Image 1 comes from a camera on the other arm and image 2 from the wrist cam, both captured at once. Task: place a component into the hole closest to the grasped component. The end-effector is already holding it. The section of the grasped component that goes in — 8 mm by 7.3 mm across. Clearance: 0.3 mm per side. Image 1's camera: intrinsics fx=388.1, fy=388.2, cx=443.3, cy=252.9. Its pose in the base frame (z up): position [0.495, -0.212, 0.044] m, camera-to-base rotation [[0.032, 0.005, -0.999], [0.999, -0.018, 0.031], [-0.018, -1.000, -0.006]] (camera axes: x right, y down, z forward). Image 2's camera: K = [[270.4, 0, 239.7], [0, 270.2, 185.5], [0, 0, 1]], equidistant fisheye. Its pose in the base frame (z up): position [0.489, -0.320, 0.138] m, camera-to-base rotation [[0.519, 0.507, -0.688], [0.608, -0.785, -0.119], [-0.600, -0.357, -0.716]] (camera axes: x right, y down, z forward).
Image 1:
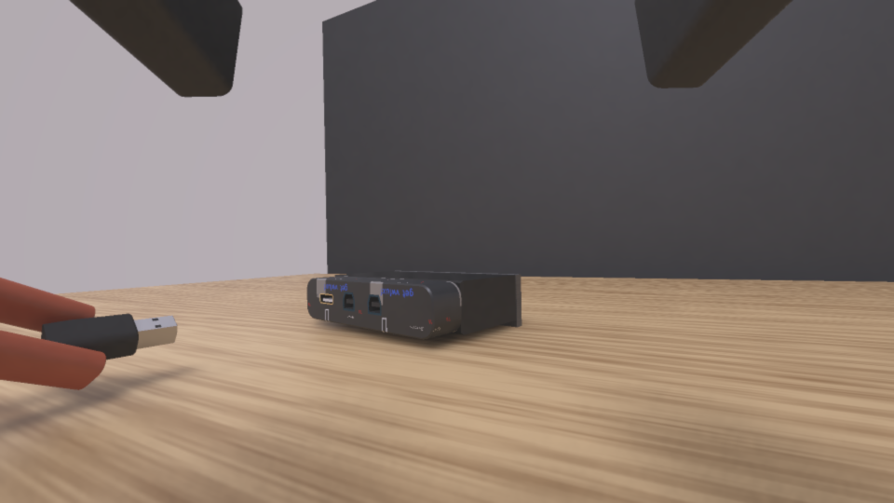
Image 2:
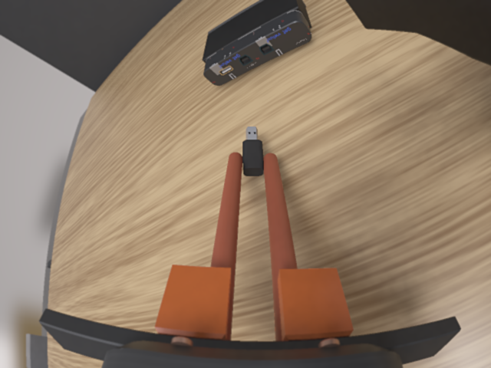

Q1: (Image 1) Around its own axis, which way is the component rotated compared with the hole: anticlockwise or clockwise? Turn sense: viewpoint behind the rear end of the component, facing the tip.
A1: clockwise
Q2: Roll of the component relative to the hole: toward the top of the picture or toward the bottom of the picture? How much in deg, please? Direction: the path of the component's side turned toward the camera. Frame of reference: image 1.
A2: 36° down
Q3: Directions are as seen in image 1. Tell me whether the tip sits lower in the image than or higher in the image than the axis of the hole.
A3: lower
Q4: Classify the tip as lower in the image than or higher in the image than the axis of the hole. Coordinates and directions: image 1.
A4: lower
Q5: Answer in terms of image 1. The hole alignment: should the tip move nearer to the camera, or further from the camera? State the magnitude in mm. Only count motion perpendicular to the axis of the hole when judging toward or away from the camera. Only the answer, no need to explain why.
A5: 7.4 mm further
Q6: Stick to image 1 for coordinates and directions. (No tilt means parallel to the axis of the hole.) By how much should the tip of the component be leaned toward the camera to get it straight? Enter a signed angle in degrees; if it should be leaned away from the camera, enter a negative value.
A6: 3°
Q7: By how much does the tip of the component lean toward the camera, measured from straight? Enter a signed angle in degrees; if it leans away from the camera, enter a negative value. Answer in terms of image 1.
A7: -3°
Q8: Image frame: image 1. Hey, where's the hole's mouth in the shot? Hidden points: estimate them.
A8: (348, 301)
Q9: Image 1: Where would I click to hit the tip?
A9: (173, 327)
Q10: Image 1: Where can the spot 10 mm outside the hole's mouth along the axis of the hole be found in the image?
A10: (332, 303)
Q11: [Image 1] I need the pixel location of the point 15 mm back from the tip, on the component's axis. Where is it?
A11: (121, 335)
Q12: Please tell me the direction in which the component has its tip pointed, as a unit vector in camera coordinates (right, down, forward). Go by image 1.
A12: [0.62, -0.02, 0.79]
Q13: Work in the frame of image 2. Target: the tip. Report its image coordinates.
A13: (251, 129)
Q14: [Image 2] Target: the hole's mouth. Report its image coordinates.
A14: (245, 59)
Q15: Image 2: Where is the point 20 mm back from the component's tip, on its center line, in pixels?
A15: (252, 154)
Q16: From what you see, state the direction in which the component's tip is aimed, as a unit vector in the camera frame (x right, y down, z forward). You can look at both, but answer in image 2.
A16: [-0.01, -0.89, 0.45]
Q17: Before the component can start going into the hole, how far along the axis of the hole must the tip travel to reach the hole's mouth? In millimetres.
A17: 81.6 mm
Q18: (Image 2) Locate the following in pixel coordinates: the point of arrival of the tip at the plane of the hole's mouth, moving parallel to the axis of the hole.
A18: (252, 56)
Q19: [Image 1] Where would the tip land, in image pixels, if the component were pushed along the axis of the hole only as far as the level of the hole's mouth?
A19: (357, 302)
